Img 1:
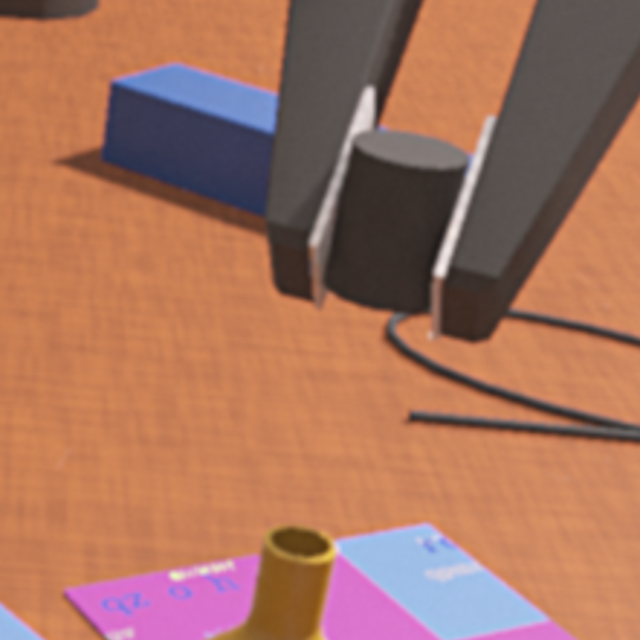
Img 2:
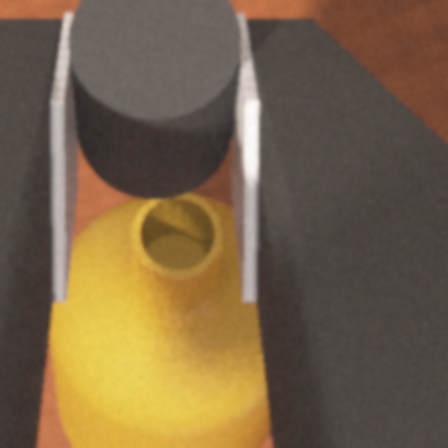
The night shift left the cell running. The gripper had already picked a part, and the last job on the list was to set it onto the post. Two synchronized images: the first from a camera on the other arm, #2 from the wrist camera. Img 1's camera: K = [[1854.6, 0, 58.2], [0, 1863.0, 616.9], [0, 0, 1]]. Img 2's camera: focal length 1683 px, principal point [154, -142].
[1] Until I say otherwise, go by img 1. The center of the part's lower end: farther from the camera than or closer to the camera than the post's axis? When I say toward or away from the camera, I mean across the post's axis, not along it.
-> Farther

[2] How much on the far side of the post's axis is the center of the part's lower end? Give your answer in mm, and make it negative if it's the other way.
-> 3

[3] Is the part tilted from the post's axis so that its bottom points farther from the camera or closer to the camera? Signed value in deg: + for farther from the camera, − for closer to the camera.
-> -1
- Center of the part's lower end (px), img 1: [378, 292]
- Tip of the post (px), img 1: [300, 542]
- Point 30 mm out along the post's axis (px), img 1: [341, 334]
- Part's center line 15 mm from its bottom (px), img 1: [404, 175]
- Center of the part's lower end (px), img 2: [154, 126]
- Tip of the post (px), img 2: [177, 233]
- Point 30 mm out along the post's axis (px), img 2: [185, 121]
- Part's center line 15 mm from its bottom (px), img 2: [154, 56]
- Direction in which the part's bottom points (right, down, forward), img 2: [0.00, 0.53, 0.85]
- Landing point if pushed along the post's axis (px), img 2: [150, 259]
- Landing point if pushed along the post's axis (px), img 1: [327, 538]

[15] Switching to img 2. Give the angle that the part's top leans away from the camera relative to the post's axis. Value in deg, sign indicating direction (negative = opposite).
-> -1
